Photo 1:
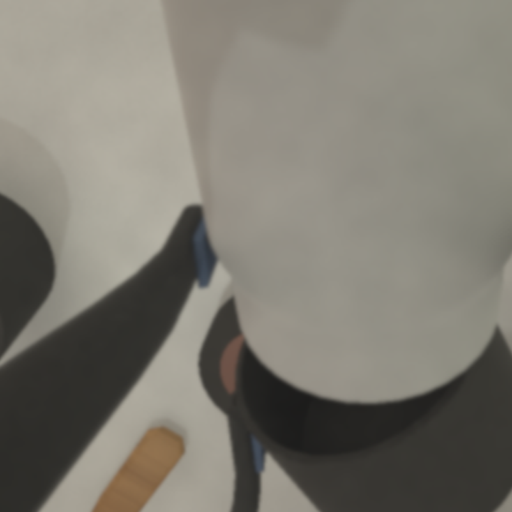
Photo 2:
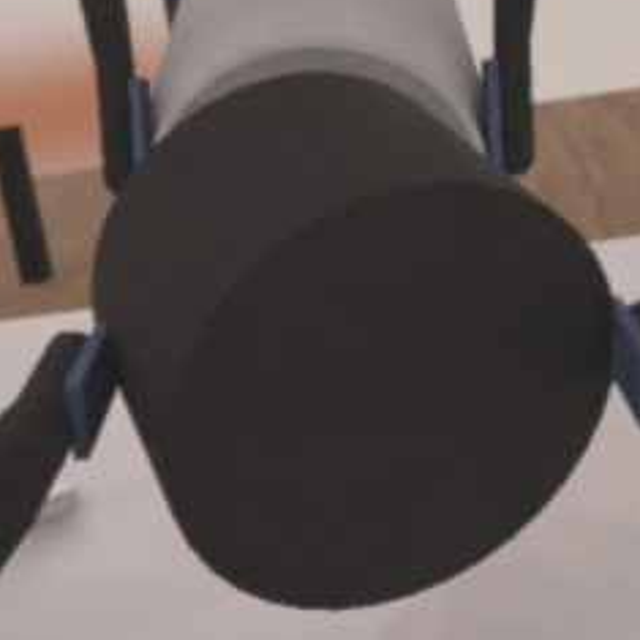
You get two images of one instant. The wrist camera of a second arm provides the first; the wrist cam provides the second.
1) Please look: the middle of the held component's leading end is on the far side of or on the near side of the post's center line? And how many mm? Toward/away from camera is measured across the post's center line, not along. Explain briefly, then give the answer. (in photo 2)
Photo 2: leading end at (294, 266), post at (318, 203)
Photo 1: leading end at (353, 335), post at (367, 291)
Let g be the gap along the axis, d the offset away from photo 2's camera, and s the offset to the right in photo 2
s ≈ -2.9 mm
In photo 2 it looks 7.5 mm out along the axis: 0.46 g + 0.89 d + 0.02 s = 7.5
In photo 1 it looks 7.8 mm out along the axis: 0.66 g - 0.75 d - 0.06 s = 7.8
Solving: g = 13.4 mm, d = 1.6 mm
So: 1.6 mm to the far side
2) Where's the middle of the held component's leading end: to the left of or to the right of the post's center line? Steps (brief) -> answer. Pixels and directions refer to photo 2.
Leading end at (294, 266), post at (318, 203)
Gap along the axis ≈ 13.3 mm
Pushed straight on, it lands at (296, 213)
Its miss has a component of 22.4 px left
Scale that way ≈ 7.74 px/mm
Offset = 22.4 / 7.74 = 2.9 mm
So: left
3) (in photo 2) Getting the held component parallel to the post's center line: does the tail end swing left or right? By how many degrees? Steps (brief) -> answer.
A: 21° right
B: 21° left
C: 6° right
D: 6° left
Leading end at (294, 266)
30 mm back along its center line: (397, 400)
If it were straight, that would be at (290, 420)
The difference has a component of 107.4 px right
At about 10.07 px/mm, that's 107.4 / 10.07 = 10.7 mm
Its tail end leans asin(10.7 / 30) = 21° that way, so its leading end points left
So: B
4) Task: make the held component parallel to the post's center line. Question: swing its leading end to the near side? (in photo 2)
yes
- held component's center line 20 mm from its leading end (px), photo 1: (393, 395)
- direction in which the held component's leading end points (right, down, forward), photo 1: [-0.41, -0.74, -0.54]
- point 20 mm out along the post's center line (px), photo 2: (319, 283)
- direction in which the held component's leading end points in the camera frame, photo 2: [-0.37, -0.40, 0.84]
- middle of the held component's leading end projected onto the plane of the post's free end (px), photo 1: (350, 285)
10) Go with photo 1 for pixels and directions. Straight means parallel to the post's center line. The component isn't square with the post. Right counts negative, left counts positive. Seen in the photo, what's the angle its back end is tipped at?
-21°
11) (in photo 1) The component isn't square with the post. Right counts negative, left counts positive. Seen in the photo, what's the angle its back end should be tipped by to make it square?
21°
